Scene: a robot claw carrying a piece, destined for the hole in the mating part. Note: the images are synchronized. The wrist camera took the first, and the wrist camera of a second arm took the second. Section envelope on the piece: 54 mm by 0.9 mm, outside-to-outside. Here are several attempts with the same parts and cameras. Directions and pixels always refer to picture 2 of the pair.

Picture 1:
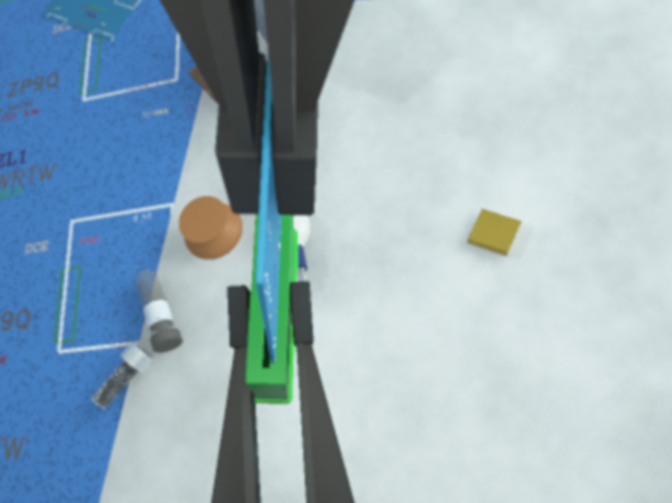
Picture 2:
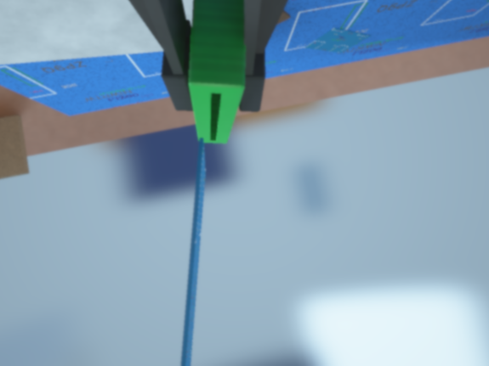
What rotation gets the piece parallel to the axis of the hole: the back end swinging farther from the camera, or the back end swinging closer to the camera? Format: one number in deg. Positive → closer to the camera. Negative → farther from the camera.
-4

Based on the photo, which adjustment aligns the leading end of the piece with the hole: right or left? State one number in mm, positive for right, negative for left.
2.9

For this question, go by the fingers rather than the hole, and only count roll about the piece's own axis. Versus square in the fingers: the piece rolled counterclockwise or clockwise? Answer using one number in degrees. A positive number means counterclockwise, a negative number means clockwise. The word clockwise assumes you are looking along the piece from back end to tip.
0
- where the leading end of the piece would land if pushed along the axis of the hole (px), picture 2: [205, 122]

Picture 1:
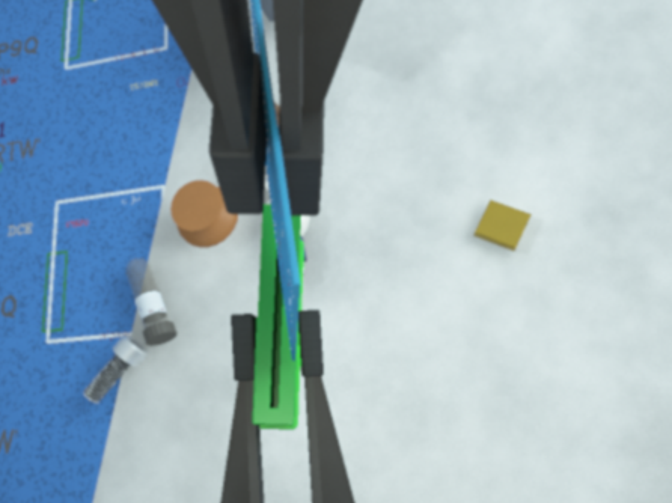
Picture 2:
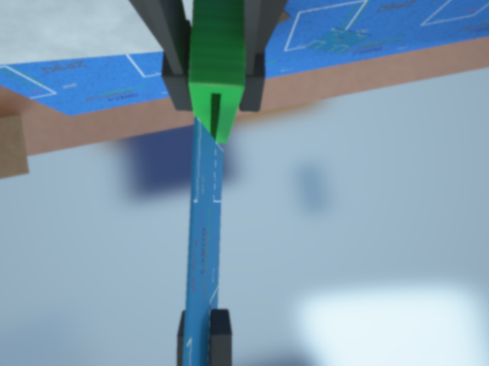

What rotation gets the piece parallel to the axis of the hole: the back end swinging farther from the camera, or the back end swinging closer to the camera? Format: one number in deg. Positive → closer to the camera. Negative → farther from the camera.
0

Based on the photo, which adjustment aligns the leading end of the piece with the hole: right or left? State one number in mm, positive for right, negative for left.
0.5

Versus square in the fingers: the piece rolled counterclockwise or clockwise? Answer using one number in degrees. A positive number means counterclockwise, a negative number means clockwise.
10
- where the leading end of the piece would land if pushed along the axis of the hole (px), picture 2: [212, 132]
